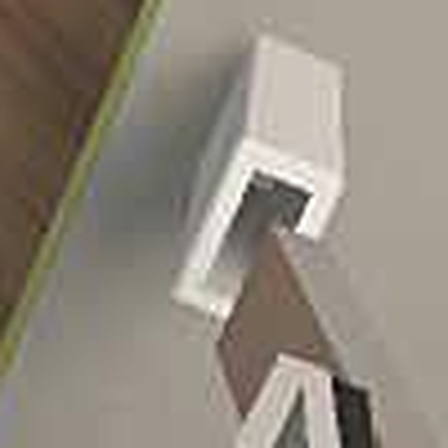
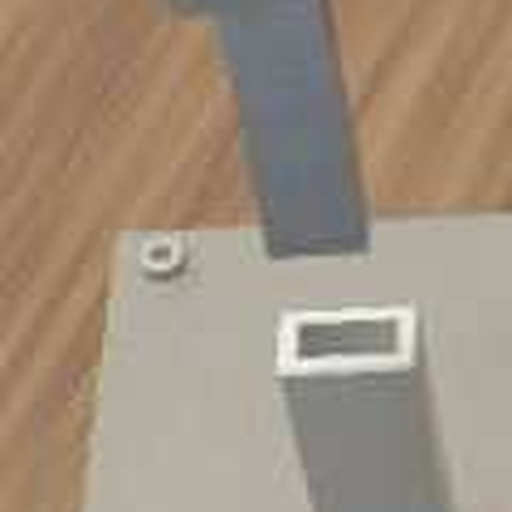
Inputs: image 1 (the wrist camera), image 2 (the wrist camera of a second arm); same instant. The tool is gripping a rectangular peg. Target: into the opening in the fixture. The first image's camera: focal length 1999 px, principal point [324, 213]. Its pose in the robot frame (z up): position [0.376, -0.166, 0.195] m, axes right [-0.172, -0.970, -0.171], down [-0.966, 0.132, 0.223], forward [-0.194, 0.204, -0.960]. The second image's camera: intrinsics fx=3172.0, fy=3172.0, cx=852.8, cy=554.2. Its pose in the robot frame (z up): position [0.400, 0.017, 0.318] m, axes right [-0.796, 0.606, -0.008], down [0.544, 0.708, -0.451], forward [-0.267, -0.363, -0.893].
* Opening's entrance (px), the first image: [256, 241]
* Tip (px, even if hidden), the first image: [268, 291]
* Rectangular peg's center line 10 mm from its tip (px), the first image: [298, 356]
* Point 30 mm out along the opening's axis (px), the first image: [238, 412]
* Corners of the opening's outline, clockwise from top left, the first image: [254, 167], [313, 192], [258, 312], [200, 288]
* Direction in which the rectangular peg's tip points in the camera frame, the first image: [-0.20, -0.35, 0.92]
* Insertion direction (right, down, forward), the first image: [0.00, -0.30, 0.95]
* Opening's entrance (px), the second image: [347, 338]
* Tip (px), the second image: [321, 248]
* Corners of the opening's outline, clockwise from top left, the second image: [297, 323], [400, 318], [398, 353], [295, 358]
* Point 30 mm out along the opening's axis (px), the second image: [297, 106]
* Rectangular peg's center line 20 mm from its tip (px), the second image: [283, 58]
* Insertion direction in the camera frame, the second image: [0.02, 0.61, 0.79]
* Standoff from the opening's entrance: 11.4 mm
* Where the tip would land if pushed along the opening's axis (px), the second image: [339, 331]
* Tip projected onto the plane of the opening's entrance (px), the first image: [272, 236]
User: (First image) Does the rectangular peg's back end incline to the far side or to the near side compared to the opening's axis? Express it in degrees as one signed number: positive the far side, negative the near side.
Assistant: 2.2
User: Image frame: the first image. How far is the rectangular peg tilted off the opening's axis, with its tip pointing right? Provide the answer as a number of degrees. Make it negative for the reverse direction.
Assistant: -11.9
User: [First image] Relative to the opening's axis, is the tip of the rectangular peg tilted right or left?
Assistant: Left
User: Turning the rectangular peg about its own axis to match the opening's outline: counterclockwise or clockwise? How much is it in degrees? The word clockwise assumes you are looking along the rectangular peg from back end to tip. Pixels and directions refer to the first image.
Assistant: 0.0°
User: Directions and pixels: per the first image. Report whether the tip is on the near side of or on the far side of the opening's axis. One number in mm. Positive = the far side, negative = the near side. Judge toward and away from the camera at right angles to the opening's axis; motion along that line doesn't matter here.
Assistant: -0.5
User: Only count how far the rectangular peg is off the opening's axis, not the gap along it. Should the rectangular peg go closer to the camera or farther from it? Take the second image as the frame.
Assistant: Closer
